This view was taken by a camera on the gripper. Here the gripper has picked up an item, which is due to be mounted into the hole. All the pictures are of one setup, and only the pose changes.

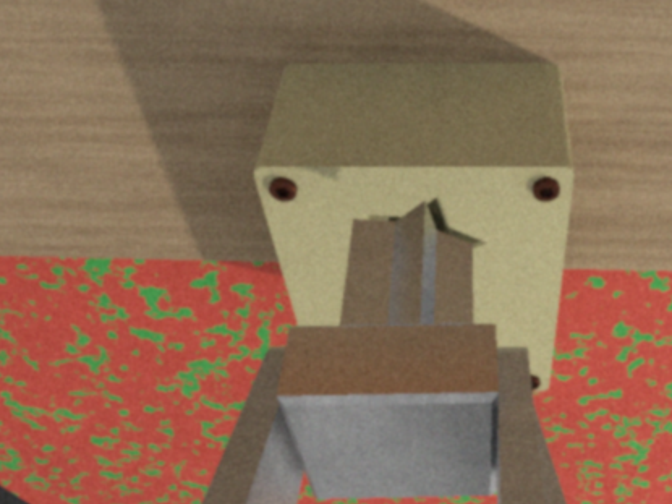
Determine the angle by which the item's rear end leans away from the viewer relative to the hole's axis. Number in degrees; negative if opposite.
0
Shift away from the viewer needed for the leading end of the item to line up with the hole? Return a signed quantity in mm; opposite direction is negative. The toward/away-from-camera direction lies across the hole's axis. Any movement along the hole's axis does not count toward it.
19.8
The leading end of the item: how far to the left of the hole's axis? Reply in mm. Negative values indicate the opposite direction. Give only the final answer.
2.1
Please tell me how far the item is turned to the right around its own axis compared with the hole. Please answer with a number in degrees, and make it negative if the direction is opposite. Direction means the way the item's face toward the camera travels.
0

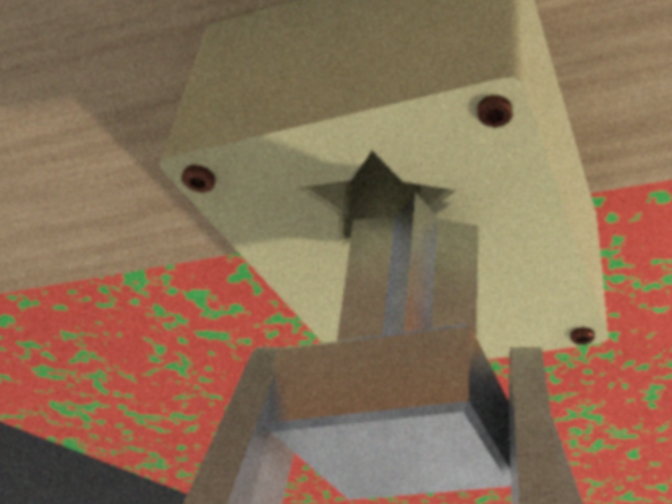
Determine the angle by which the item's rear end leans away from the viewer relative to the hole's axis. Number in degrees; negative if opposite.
0
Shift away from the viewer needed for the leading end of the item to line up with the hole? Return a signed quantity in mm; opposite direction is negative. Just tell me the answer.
-1.7
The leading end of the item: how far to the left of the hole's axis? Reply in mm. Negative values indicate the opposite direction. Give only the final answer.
-7.3
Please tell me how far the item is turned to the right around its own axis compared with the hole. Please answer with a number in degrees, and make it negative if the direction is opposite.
3

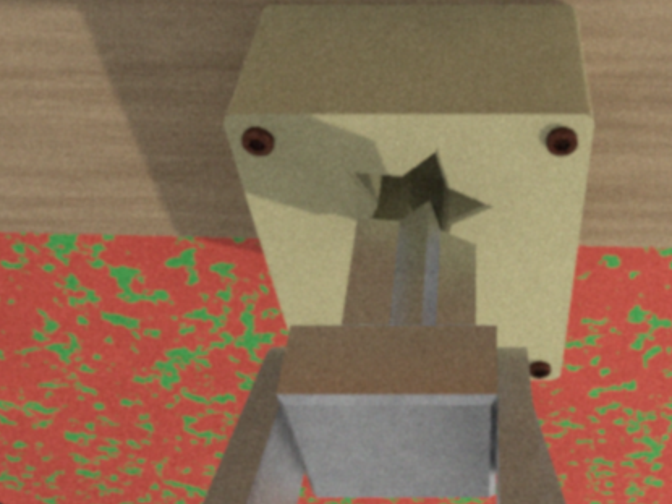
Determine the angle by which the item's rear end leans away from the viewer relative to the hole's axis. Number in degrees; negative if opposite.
0
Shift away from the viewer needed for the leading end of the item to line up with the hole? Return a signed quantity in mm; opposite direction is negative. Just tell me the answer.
0.0
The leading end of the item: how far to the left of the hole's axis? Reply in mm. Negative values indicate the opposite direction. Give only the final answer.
0.0
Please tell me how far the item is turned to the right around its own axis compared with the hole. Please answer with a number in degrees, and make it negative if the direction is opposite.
0

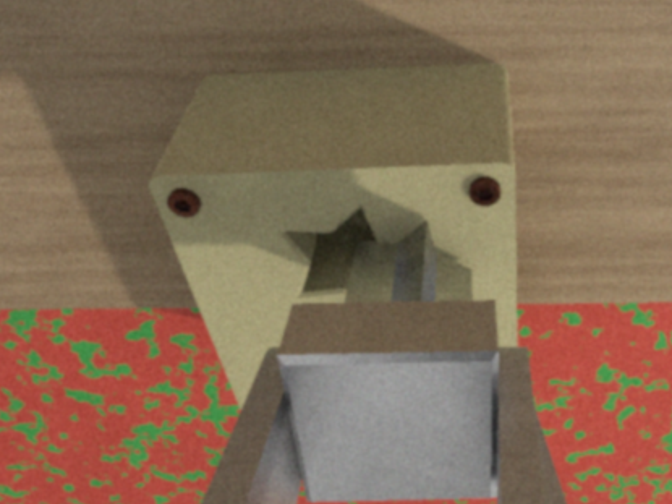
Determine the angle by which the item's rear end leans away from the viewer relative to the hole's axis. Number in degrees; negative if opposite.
-8
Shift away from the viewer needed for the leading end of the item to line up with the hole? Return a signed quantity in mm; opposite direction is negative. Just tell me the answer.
2.4
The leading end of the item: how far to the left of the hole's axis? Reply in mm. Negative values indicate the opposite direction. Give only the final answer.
-11.9
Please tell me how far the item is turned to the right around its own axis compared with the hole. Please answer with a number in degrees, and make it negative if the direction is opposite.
2

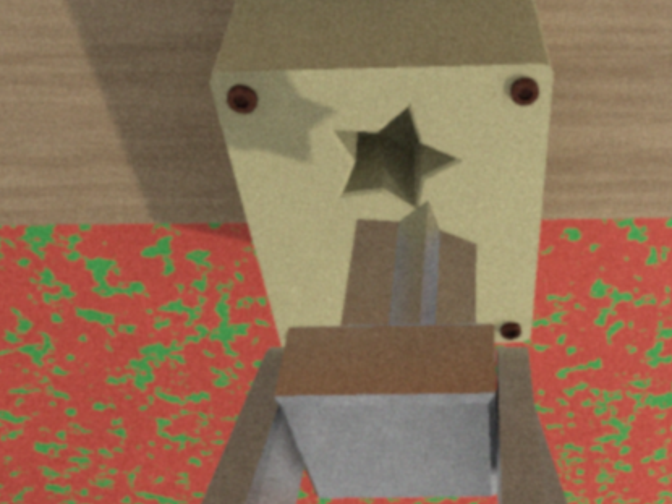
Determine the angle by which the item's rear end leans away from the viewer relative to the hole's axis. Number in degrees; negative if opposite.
4
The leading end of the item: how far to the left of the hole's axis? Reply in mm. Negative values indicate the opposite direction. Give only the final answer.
-4.4
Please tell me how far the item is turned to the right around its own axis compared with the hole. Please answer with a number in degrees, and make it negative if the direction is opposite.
-2

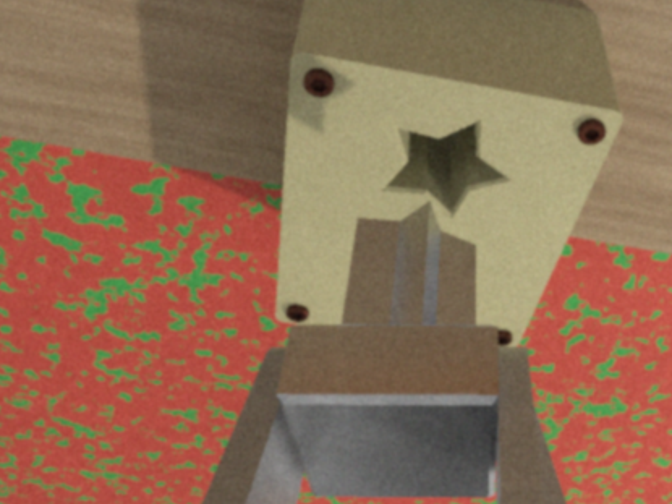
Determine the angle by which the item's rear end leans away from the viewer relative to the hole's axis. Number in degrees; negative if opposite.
0
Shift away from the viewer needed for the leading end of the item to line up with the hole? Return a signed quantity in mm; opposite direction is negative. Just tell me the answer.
3.1
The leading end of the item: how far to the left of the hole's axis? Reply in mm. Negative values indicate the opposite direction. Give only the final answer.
5.7
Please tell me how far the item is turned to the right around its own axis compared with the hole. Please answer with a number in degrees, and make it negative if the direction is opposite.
-13

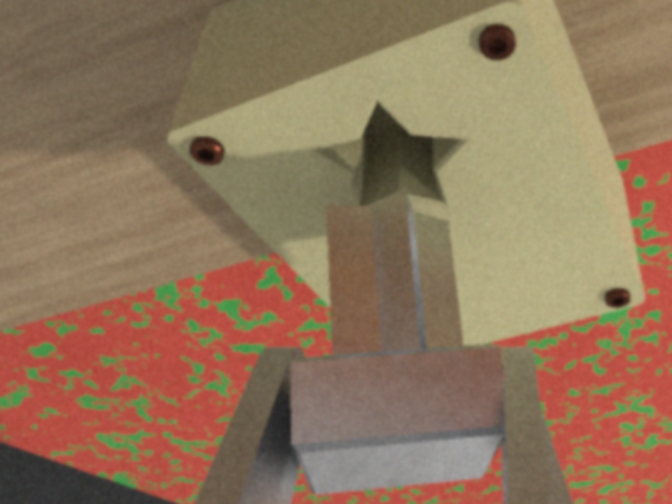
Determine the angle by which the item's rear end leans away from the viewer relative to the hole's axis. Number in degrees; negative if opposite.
11
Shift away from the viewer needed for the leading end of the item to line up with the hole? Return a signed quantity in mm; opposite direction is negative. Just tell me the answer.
-6.1
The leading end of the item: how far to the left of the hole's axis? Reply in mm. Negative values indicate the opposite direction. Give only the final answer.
0.7
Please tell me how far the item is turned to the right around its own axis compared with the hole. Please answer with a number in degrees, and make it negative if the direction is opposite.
29

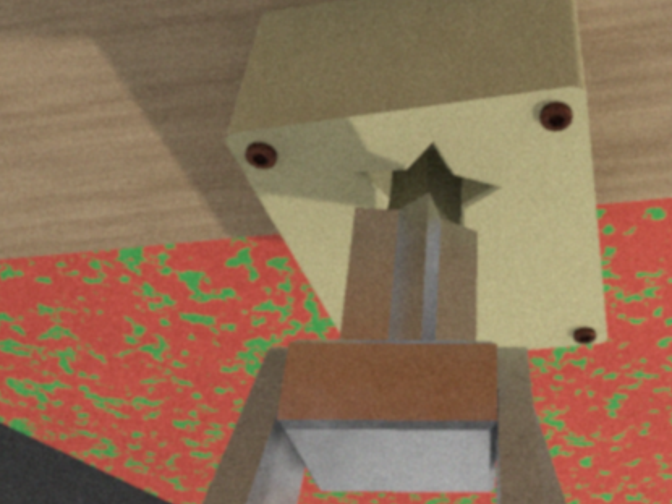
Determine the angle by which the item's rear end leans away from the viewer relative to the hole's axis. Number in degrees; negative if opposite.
5
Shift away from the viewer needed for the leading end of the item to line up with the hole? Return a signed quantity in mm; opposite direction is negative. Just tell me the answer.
4.1
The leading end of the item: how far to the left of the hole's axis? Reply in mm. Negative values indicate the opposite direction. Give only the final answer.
2.1
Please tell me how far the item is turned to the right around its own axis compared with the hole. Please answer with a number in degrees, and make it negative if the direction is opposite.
10
